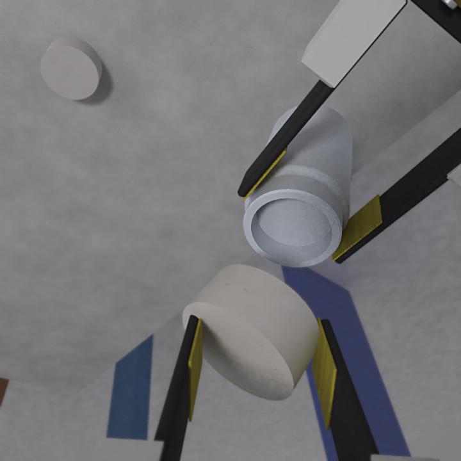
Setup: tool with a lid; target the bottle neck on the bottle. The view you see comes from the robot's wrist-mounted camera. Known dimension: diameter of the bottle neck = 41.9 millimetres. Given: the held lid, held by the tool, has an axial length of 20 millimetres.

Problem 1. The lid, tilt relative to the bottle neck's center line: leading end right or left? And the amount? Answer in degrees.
19° right
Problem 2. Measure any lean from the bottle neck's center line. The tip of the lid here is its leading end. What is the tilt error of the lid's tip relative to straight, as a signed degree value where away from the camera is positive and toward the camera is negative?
-5°
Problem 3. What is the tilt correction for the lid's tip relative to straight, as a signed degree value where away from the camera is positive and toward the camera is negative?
+5°
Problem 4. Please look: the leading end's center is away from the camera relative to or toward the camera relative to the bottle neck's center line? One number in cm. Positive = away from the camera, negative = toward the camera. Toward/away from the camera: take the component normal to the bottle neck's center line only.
1.3
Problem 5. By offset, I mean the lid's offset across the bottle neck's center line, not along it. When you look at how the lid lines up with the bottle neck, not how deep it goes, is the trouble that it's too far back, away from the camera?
Yes
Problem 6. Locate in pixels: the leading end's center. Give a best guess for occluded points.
(264, 312)
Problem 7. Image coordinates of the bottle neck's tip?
(290, 232)
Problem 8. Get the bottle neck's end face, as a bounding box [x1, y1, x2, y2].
[244, 192, 339, 267]
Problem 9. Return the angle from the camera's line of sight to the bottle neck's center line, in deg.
39
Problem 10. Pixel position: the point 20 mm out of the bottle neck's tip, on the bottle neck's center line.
(283, 263)
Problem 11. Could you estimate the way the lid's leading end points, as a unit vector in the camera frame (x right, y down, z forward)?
[0.57, -0.55, 0.61]
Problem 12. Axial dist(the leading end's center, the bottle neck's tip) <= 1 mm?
no
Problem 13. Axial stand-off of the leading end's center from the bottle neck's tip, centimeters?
3.5 cm
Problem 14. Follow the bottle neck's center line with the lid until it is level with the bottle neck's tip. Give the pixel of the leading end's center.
(278, 252)
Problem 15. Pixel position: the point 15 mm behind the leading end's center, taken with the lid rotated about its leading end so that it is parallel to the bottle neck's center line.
(256, 345)
